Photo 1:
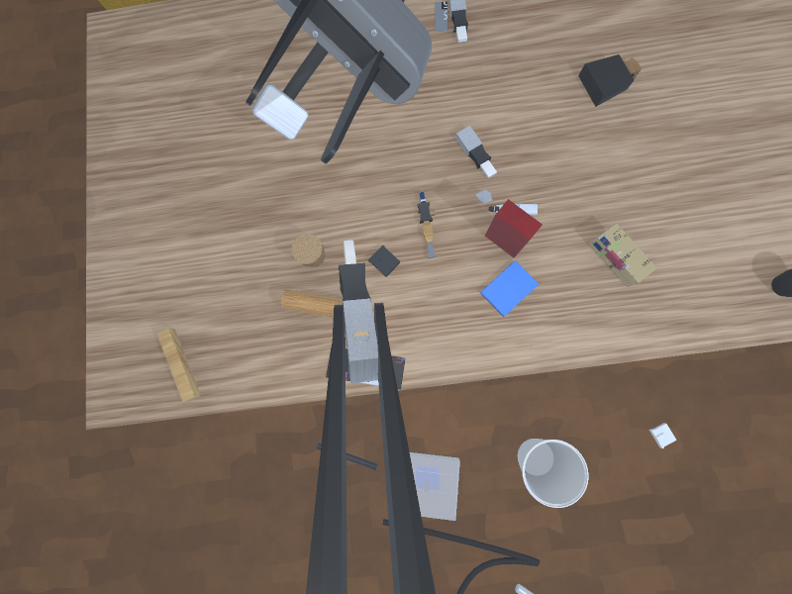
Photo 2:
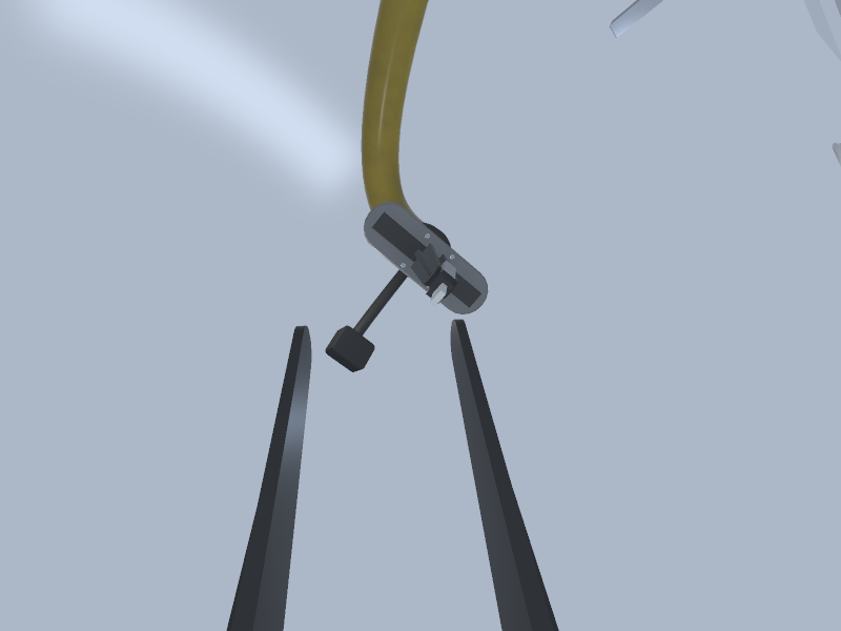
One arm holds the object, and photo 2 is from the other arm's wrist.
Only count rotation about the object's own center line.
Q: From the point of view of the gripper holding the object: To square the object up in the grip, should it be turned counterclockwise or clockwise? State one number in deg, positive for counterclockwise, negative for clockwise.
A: 1
